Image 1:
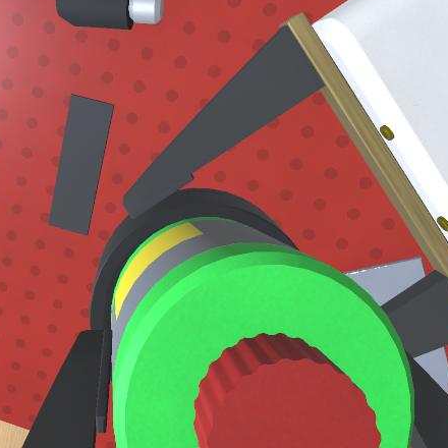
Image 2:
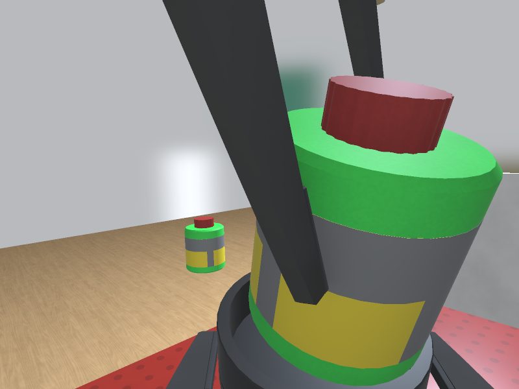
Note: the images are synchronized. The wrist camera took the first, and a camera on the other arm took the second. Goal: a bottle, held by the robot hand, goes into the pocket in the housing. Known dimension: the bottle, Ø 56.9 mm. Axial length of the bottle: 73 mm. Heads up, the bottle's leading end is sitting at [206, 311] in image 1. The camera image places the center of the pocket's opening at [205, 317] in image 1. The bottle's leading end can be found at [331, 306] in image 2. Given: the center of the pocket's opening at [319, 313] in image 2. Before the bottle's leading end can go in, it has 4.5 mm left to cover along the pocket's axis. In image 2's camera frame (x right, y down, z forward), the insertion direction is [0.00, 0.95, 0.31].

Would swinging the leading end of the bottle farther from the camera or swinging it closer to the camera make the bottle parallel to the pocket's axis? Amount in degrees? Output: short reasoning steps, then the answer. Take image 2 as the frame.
If it were straight, the bottle would be seen about 52° from end-on
It's seen about 46° from end-on
Its tail end leans 52 - 46 = 6° closer to the camera, so its leading end points farther from the camera
=> Closer, 6 degrees
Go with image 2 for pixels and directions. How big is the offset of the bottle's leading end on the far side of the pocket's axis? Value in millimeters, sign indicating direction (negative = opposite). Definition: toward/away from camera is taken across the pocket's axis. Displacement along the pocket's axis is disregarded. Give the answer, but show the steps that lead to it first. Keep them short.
Image 2: leading end at [331, 306], pocket at [319, 313]
Image 1: leading end at [206, 311], pocket at [205, 317]
Let g be the gap along the axis, d the offset away from image 2's camera, and s the offset to the right in image 2
s ≈ 3.9 mm
In image 2 it looks 2.8 mm out along the axis: 0.78 g + 0.63 d - 0.01 s = 2.8
In image 1 it looks 0.7 mm across the axis (right is positive): -1.0 d - 0.09 s = 0.7
Solving: g = 4.5 mm, d = -1.1 mm
=> -1.1
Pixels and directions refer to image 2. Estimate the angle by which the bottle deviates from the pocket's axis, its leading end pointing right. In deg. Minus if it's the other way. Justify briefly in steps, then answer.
Leading end at [331, 306]
50 mm back along its center line: [365, 173]
If it were straight, that would be at [343, 164]
The difference has a component of 21.9 px right
At about 3.68 px/mm, that's 21.9 / 3.68 = 6.0 mm
Its tail end leans asin(6.0 / 50) = 7° that way, so its leading end points left
=> -7
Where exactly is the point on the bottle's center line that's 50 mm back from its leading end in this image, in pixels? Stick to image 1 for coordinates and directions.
[253, 385]
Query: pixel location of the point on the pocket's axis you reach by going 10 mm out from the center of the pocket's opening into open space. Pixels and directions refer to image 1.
[209, 333]
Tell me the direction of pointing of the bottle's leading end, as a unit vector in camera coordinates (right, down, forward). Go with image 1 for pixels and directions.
[-0.08, 0.06, 0.99]
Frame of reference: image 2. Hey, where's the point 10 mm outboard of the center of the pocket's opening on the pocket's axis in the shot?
[321, 289]
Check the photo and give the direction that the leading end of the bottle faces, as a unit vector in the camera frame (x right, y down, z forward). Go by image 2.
[-0.09, 0.89, 0.44]
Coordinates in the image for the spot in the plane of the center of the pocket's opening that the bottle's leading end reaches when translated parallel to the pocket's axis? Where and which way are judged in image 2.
[330, 317]
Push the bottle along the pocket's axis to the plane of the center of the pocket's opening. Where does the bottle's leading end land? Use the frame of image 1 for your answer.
[204, 305]
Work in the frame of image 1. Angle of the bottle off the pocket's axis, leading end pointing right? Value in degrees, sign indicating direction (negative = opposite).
-6
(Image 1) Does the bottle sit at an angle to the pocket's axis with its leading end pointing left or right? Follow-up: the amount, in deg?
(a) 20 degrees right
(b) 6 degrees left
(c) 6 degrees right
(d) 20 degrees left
b
